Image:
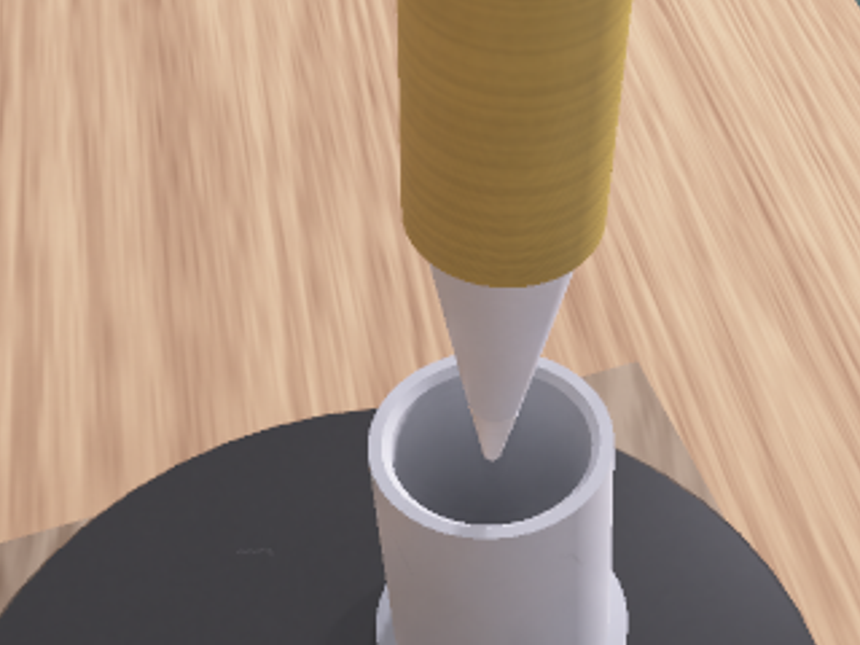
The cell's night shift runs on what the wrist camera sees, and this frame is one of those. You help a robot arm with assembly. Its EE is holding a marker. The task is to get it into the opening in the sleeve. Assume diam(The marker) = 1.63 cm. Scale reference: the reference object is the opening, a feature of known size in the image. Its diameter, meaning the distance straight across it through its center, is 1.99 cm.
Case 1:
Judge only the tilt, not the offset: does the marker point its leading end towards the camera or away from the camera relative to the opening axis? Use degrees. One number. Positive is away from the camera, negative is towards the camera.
4
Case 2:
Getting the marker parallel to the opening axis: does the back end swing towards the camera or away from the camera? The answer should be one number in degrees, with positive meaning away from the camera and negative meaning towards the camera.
4
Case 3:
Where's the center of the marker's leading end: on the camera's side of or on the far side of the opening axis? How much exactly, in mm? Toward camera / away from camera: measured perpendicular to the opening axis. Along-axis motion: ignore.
Camera's side, 4.3 mm
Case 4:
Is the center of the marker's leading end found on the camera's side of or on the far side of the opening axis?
Camera's side
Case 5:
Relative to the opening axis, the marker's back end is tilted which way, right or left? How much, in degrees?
Right, 4°
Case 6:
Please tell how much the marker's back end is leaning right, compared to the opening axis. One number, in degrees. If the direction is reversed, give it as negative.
4
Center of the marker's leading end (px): (492, 453)
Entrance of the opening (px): (491, 439)
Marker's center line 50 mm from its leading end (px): (512, 47)
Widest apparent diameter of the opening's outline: 202 px
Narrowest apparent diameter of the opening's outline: 153 px
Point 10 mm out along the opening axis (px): (486, 371)
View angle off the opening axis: 40°
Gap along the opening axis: 3.1 mm
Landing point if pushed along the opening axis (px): (493, 473)
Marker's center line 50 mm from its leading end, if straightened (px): (465, 15)
